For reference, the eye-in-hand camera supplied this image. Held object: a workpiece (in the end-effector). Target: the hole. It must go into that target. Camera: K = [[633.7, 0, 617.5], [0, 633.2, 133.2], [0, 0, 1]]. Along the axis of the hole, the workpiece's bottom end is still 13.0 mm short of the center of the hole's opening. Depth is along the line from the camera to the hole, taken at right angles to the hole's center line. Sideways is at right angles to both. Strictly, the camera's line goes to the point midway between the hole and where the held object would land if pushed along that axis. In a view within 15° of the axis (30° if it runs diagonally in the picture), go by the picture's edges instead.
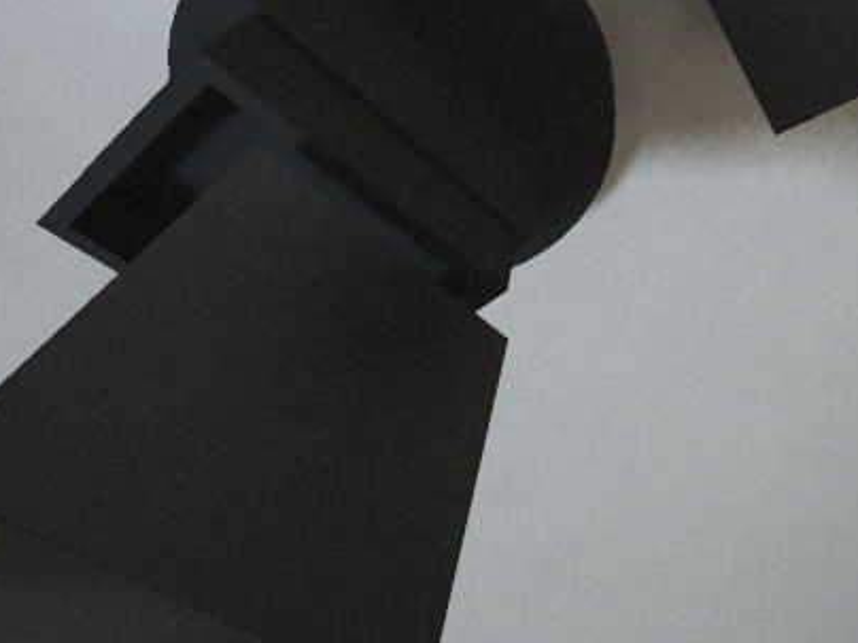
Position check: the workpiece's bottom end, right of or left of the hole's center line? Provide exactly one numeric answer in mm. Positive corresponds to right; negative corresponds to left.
9.7
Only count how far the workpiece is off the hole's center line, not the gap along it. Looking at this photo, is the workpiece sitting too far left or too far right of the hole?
It's sitting too far right.
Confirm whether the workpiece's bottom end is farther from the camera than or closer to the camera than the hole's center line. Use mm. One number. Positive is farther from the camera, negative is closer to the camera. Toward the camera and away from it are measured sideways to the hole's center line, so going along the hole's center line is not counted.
-9.2
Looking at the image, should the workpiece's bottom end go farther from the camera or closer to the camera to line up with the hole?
farther
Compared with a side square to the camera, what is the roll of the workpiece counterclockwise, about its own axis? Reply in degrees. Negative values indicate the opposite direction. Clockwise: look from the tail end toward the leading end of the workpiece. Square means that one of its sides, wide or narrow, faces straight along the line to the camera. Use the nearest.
-15
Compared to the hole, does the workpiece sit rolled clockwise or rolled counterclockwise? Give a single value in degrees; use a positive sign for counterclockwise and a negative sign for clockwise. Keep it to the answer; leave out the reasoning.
1
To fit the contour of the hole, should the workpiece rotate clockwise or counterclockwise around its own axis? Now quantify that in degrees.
clockwise, 1°
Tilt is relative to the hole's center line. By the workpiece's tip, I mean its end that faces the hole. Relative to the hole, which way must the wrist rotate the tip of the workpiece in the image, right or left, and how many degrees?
Left, 3 degrees
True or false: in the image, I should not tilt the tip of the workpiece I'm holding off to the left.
False
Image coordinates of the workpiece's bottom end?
(326, 303)
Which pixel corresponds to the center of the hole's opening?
(281, 259)
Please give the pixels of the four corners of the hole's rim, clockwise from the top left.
(208, 82), (477, 290), (334, 390), (67, 226)
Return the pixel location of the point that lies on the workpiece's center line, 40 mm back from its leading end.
(160, 579)
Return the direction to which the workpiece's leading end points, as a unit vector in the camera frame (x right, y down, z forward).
[0.02, -0.47, 0.88]
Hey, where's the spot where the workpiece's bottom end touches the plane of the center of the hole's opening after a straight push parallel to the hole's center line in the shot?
(353, 249)
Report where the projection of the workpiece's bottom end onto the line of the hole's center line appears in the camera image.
(245, 314)
